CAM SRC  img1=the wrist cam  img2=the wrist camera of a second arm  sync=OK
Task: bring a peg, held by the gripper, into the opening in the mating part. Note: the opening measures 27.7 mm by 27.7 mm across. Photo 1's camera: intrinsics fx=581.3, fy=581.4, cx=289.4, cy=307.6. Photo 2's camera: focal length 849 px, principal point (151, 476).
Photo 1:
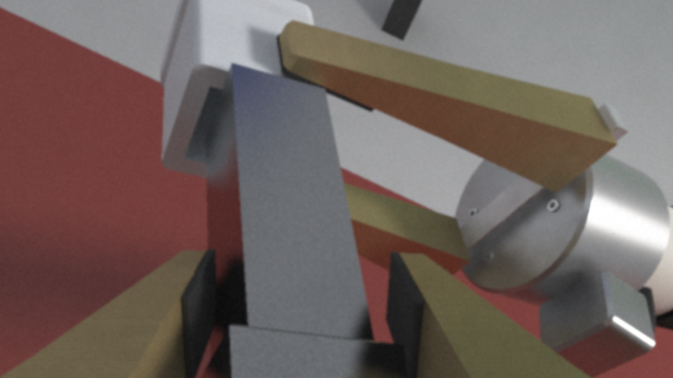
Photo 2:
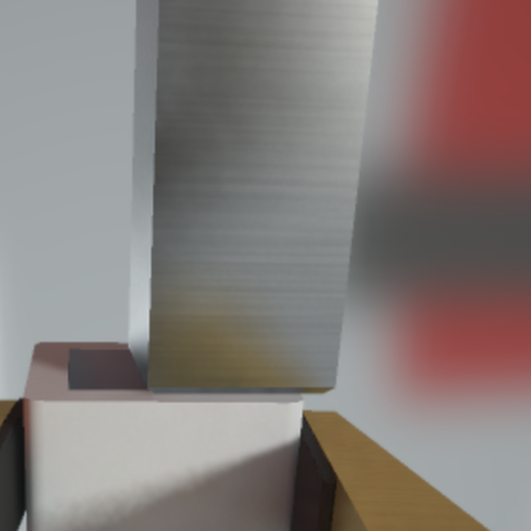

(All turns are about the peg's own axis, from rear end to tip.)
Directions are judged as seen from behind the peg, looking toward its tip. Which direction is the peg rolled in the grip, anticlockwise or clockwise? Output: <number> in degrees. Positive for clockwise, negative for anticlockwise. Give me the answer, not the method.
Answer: 22

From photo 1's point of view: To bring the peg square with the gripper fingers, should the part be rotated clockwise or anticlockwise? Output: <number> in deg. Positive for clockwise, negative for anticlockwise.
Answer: -22

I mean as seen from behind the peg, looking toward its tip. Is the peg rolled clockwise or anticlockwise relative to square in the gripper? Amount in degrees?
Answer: clockwise, 22 deg

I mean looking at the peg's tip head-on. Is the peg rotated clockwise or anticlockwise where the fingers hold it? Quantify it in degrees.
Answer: anticlockwise, 22 deg

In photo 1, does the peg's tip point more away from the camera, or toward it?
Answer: away
